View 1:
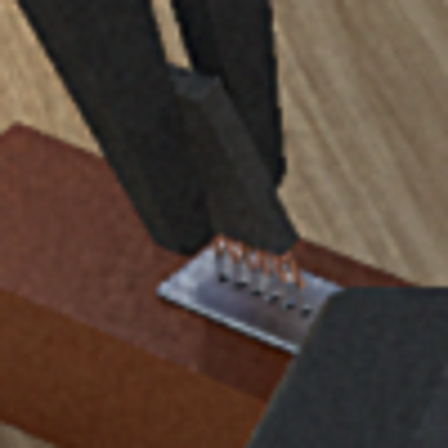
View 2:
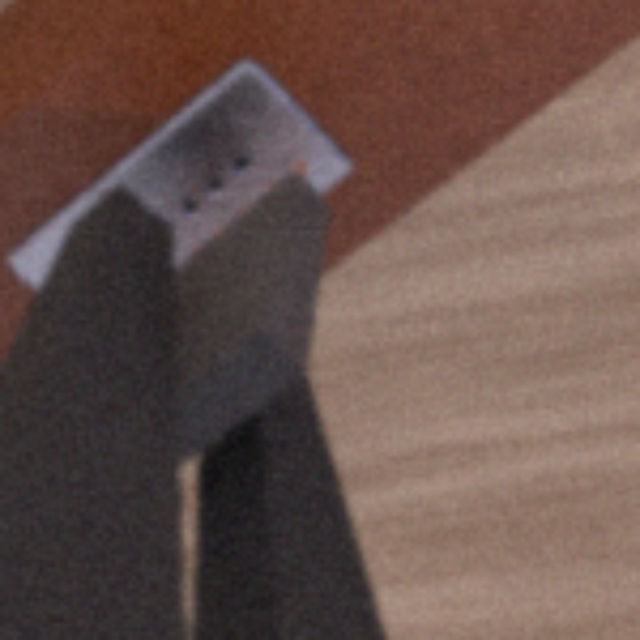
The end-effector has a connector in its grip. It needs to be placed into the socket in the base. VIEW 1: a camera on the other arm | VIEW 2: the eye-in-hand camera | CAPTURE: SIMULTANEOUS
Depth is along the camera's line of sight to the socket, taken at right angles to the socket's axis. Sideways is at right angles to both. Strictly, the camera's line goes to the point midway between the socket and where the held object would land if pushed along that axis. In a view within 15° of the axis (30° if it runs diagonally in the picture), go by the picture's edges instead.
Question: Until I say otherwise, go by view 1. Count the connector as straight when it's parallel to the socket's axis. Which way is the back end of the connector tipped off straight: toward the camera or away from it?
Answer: The back end is tipped toward the camera.
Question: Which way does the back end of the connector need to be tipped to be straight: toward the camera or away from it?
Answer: The back end needs to be tipped away from the camera.
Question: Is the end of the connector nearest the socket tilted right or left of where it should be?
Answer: right
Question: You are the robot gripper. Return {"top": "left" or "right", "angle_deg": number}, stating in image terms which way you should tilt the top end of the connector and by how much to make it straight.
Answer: {"top": "right", "angle_deg": 8.5}
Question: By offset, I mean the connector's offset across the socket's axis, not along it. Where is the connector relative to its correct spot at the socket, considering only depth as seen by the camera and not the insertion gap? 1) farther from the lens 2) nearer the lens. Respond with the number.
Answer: 1
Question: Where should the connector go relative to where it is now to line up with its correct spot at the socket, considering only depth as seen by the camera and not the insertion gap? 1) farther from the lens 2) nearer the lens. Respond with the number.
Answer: 2
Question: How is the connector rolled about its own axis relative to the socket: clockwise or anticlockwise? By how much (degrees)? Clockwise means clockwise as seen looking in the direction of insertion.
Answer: 1.1° anticlockwise
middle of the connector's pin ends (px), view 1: [260, 270]
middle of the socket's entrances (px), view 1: [264, 294]
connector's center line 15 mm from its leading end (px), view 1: [214, 184]
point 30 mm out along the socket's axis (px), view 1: [203, 87]
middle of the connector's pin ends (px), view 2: [235, 220]
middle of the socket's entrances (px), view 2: [176, 218]
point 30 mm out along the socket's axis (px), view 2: [172, 466]
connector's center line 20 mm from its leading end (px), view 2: [205, 334]
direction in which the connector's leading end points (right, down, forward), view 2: [0.15, -0.37, 0.92]
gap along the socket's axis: 0 mm
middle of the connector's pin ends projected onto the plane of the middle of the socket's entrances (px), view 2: [235, 218]
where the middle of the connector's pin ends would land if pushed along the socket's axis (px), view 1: [261, 272]
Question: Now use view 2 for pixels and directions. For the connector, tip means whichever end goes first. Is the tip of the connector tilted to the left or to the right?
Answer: The tip is tilted to the right.
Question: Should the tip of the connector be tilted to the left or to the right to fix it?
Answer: The tip should be tilted to the left.
